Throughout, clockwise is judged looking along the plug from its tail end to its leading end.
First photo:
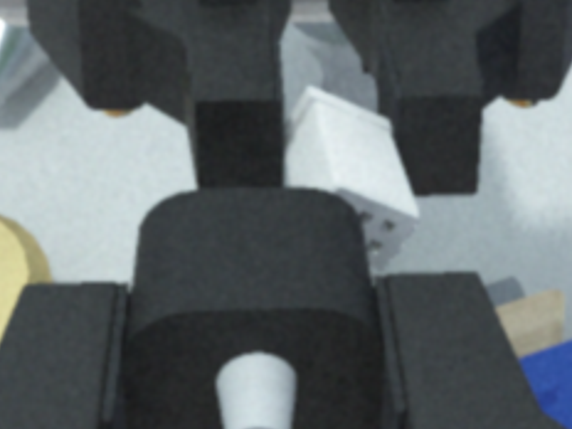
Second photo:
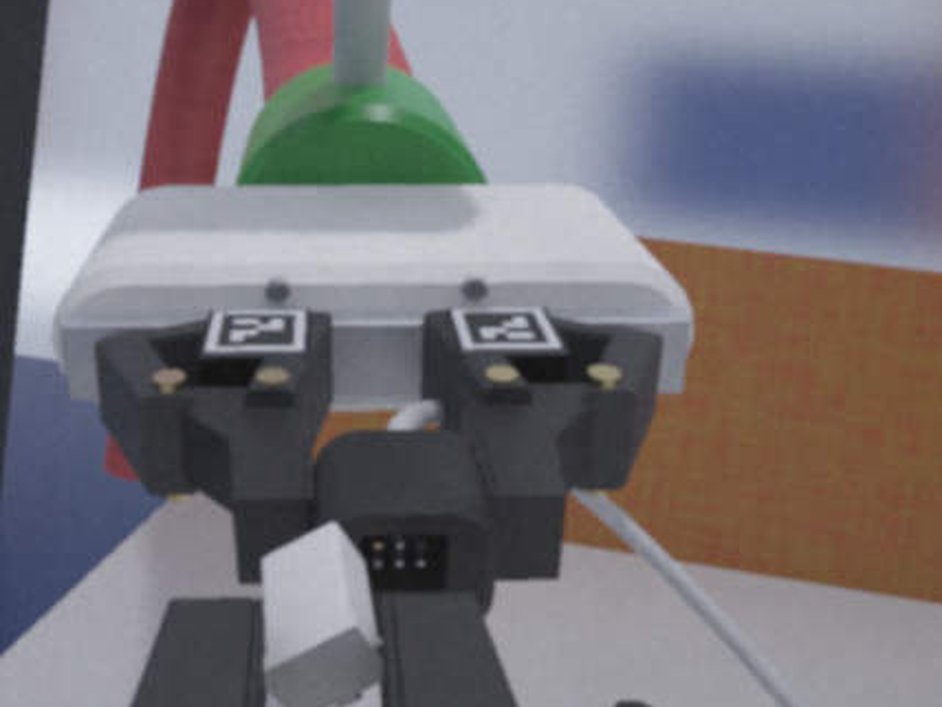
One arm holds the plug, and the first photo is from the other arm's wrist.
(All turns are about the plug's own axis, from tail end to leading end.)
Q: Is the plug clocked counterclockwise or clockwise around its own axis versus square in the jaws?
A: counterclockwise

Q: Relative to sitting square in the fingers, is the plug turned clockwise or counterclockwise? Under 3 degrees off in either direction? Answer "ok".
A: counterclockwise
